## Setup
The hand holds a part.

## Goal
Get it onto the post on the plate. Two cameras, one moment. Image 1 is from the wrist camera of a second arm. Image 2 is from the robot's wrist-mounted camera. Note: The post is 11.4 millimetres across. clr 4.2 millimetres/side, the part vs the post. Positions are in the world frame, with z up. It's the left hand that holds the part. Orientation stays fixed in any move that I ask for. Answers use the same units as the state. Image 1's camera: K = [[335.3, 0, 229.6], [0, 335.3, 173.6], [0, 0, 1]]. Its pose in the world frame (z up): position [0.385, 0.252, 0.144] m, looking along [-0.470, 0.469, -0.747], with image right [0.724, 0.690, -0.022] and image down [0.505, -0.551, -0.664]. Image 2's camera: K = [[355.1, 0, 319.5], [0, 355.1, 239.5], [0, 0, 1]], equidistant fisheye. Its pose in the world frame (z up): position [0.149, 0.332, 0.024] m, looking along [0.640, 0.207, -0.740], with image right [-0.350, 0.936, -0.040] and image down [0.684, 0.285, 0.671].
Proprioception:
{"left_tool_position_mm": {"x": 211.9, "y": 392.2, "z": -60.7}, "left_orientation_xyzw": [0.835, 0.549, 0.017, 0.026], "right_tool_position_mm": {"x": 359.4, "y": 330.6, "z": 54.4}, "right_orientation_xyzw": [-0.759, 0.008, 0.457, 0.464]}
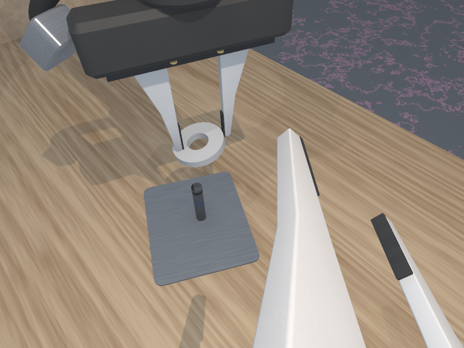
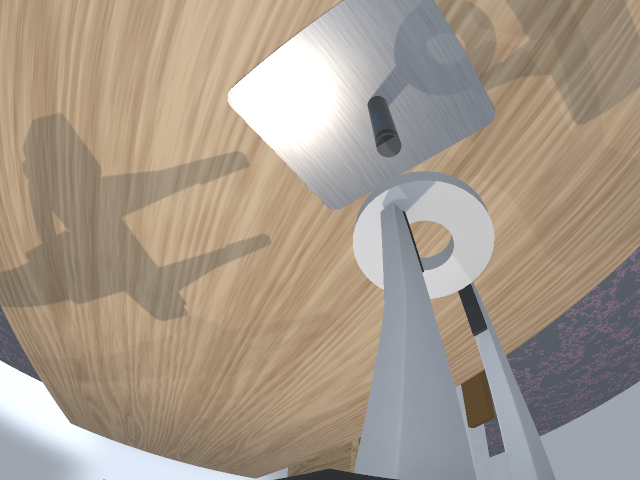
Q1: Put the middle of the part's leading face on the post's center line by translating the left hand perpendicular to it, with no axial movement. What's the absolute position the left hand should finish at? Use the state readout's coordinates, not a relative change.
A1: {"x": 208.7, "y": 384.2, "z": -60.7}
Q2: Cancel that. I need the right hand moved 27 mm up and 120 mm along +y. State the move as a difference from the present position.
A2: {"x": 0.0, "y": 120.0, "z": 27.0}
